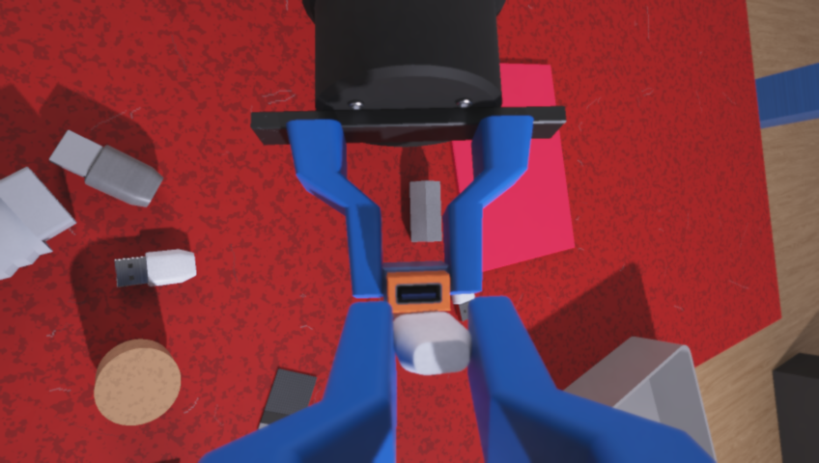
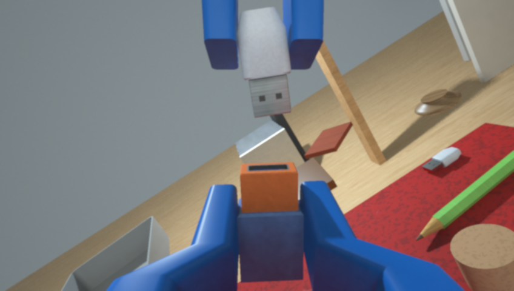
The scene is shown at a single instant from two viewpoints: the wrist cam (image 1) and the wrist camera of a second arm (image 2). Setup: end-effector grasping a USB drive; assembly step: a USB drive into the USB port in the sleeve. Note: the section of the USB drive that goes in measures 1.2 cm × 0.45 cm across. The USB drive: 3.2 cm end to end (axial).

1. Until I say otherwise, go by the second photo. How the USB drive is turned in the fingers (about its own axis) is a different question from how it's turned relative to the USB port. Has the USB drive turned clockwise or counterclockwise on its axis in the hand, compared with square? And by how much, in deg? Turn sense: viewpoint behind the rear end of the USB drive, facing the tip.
0°
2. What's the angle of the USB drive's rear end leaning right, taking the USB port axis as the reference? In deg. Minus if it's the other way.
-7
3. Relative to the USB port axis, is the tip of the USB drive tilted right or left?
right
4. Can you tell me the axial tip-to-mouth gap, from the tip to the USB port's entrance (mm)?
16.5
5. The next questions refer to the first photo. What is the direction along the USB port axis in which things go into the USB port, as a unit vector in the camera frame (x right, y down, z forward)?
[-0.04, 0.00, 1.00]
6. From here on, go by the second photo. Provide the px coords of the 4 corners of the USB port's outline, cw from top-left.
(248, 165), (286, 164), (288, 169), (248, 170)
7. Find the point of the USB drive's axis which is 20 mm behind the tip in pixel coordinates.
(263, 50)
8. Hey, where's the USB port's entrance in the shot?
(268, 167)
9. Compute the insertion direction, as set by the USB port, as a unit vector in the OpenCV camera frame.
[0.03, 0.97, 0.25]
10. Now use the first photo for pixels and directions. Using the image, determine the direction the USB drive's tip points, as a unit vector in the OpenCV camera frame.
[-0.16, -0.04, 0.99]
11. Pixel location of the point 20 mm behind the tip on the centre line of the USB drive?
(430, 341)
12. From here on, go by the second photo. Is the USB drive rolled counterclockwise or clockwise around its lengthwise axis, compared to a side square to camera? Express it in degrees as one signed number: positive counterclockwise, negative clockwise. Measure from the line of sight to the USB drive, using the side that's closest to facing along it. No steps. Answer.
4
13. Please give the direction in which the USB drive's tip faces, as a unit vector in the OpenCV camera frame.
[0.15, 0.97, 0.21]
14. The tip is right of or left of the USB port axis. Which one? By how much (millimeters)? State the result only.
1.8 mm right
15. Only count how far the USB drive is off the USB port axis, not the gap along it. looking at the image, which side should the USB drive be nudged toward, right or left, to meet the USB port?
left
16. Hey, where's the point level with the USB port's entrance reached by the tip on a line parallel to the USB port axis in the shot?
(273, 163)
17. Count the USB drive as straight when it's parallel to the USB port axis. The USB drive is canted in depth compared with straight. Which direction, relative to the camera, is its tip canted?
Toward the camera
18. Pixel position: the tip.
(272, 114)
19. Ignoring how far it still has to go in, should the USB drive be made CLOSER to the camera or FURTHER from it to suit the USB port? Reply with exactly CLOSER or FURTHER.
CLOSER
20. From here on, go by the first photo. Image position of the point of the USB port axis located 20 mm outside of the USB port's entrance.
(423, 304)
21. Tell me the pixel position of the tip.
(414, 320)
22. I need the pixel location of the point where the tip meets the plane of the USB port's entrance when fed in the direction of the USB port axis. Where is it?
(412, 309)
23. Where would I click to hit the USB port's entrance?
(418, 293)
